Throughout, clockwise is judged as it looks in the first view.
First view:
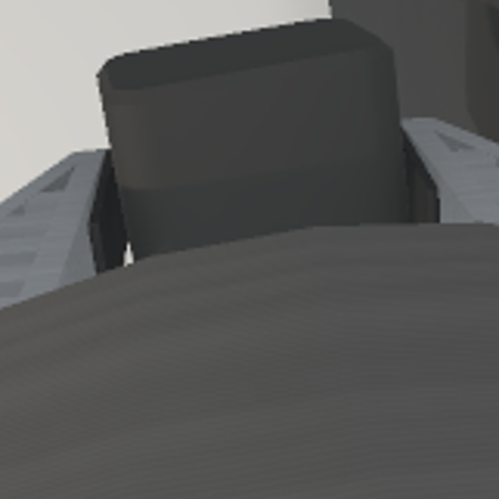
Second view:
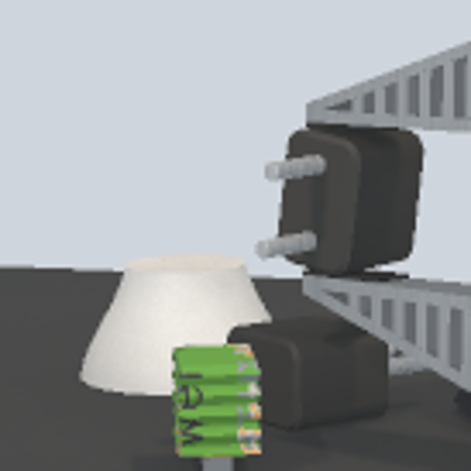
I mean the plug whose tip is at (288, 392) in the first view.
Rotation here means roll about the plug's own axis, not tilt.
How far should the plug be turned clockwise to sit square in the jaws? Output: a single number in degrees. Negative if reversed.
9
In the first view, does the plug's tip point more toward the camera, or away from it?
away
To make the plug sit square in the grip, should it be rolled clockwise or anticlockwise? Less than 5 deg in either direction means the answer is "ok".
clockwise
